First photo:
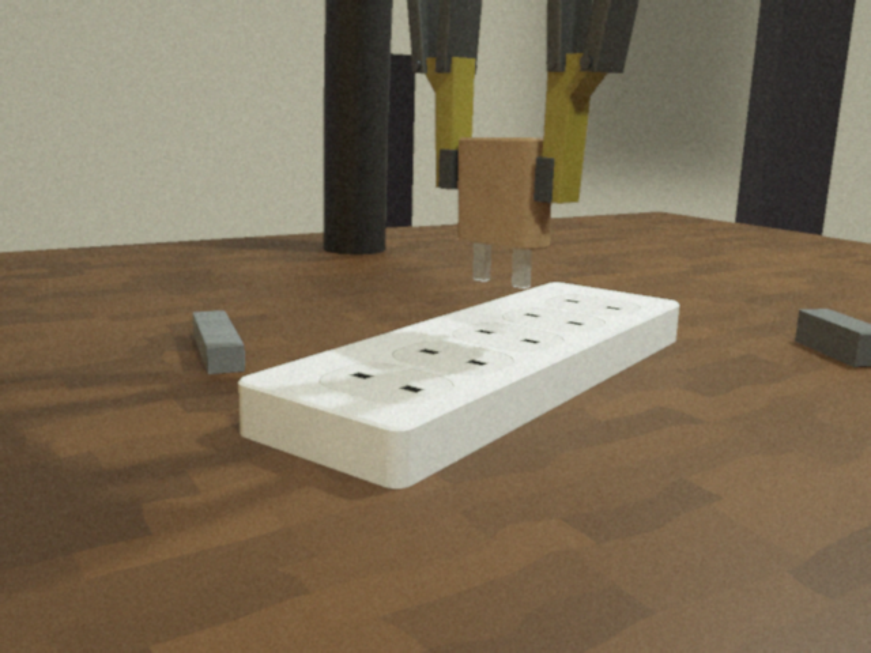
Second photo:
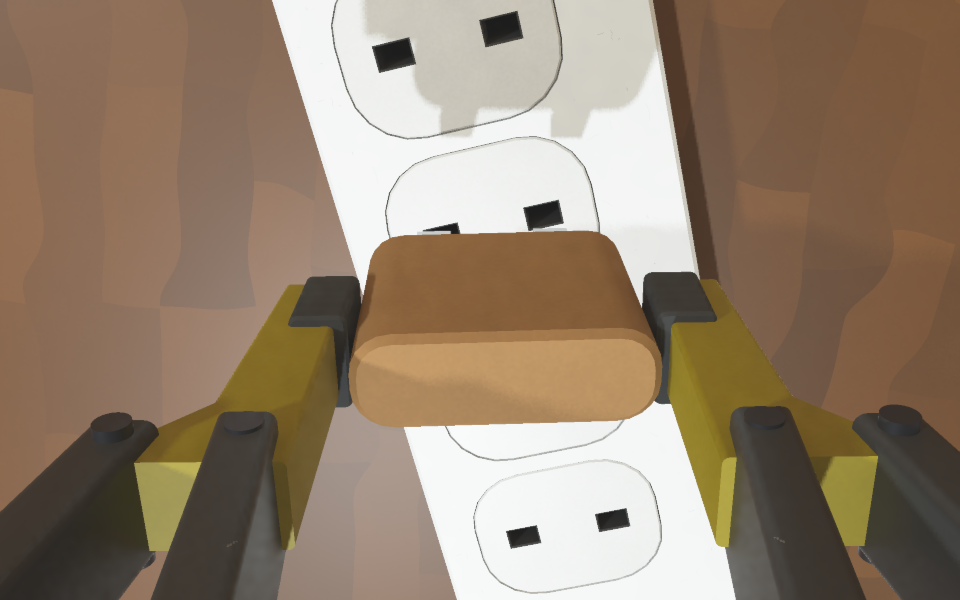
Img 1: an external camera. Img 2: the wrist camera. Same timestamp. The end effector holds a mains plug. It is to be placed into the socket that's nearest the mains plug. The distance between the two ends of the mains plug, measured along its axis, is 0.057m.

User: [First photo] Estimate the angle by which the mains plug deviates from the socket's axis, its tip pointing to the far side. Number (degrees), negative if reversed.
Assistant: -2
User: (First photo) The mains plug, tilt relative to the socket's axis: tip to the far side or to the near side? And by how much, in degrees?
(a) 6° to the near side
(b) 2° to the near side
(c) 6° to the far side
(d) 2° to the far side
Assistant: b
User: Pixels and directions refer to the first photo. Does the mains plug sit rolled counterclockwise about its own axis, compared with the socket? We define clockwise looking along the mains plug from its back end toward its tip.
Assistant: no
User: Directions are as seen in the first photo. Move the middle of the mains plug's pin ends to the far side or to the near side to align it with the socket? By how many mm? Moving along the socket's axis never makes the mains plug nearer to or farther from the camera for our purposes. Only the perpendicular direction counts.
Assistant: far side, 4.2 mm
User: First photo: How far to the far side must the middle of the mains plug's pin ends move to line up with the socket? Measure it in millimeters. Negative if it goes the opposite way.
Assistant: 4.2
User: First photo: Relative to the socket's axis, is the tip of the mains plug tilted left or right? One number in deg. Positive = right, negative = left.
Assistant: 1
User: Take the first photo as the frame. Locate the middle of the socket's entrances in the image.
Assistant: (507, 336)
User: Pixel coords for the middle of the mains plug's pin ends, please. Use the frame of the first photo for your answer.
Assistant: (500, 283)
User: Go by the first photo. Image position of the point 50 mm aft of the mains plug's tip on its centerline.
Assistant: (504, 156)
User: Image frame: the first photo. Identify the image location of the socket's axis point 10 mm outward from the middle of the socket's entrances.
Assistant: (508, 313)
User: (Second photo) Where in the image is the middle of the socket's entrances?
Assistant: (493, 226)
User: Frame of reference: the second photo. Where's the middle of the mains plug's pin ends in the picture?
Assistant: (491, 238)
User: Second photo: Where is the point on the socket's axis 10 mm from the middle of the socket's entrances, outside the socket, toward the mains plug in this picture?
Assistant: (493, 242)
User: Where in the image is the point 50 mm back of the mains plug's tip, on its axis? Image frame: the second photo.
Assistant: (503, 358)
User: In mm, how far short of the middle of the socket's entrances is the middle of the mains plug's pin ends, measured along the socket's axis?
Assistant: 23.1 mm
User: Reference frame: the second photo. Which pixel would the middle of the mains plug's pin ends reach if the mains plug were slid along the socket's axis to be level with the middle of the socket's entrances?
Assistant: (492, 201)
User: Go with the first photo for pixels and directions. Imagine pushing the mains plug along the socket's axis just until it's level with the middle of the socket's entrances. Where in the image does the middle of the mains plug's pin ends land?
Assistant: (498, 338)
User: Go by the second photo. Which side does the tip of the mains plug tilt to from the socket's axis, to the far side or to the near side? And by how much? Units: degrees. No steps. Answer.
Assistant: near side, 1°
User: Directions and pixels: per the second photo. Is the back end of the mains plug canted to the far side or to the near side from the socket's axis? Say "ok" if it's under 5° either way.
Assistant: ok
